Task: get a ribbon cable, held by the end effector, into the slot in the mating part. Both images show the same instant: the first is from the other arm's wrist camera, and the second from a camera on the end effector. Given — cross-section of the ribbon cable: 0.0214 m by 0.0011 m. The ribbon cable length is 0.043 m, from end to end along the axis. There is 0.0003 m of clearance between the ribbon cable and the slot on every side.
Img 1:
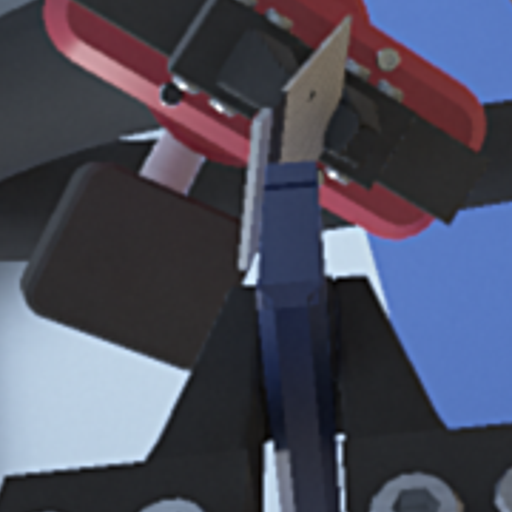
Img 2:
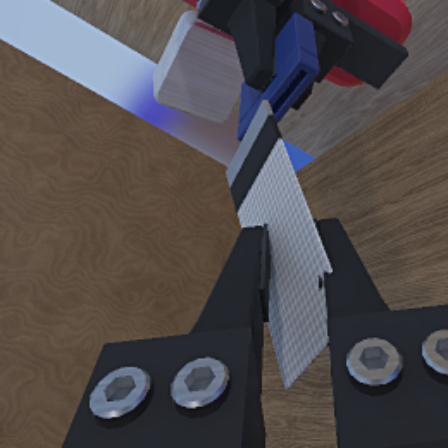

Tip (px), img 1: (249, 198)
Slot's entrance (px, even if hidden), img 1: (300, 264)
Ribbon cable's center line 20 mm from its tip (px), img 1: (299, 130)
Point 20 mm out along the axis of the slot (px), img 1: (299, 180)
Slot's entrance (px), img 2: (277, 107)
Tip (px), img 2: (245, 138)
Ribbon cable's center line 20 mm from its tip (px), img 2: (272, 222)
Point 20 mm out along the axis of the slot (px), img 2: (278, 169)
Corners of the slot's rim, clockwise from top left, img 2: (301, 70), (307, 74), (254, 140), (248, 138)
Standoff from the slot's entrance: 11.9 mm
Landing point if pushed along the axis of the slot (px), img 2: (247, 103)
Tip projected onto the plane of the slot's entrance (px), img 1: (244, 250)
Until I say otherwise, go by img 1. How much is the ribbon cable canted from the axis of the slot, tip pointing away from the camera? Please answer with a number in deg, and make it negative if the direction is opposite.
2
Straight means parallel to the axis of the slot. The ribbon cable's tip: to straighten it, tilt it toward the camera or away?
Toward, by 2°.
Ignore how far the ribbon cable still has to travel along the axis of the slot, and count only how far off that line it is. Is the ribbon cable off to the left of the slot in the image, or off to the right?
It's off to the left.
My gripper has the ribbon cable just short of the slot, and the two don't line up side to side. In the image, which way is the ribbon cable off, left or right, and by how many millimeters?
Left, 6.4 mm
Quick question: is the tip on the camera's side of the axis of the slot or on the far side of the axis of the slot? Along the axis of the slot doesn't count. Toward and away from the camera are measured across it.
Camera's side
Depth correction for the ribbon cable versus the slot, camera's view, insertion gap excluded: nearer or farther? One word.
farther
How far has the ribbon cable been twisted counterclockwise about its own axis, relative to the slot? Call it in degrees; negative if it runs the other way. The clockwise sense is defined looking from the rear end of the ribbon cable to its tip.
11
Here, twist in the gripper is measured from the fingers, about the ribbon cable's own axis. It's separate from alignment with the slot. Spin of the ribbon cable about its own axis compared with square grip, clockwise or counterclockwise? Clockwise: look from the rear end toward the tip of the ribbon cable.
Clockwise
